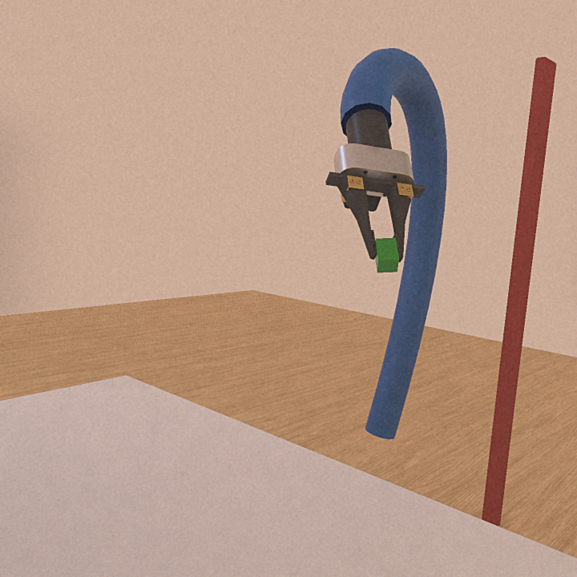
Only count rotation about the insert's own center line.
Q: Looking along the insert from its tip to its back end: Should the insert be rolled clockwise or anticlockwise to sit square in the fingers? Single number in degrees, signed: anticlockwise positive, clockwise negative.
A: -16
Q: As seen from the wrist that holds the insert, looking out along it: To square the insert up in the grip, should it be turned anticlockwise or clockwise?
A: anticlockwise
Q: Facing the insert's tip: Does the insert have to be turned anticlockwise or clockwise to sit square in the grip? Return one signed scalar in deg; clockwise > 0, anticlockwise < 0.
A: +16
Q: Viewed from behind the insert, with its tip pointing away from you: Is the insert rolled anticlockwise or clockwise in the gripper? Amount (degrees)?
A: 16° clockwise
